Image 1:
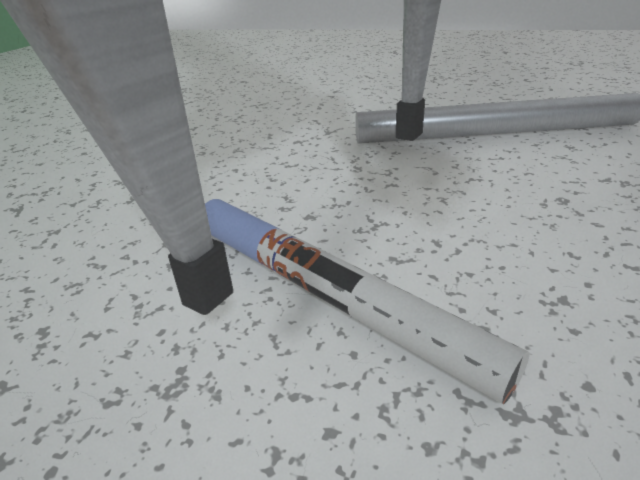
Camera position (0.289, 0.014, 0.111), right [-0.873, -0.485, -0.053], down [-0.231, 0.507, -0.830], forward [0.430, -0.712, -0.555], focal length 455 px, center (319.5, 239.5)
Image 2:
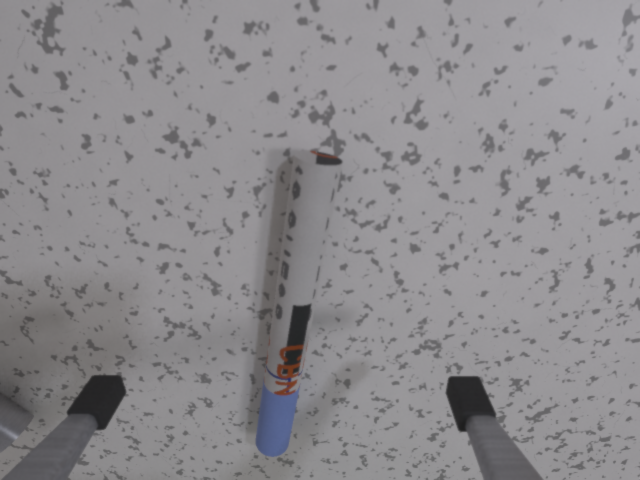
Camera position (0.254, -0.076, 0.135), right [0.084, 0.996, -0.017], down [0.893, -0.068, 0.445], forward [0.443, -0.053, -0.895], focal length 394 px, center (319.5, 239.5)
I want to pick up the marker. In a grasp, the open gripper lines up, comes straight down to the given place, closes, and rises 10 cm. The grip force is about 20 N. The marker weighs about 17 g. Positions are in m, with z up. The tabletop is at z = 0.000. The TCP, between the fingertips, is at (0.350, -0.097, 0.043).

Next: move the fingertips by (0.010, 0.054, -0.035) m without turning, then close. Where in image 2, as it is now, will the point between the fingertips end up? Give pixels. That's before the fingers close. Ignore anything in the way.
(429, 327)

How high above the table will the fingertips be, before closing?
0.008 m

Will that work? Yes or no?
No

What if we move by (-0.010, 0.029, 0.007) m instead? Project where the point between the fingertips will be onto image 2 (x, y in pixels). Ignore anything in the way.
(378, 375)

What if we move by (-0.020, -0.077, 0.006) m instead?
(11, 362)

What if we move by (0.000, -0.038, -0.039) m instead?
(203, 315)

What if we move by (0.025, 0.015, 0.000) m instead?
(338, 435)

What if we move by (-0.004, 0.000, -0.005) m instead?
(284, 362)
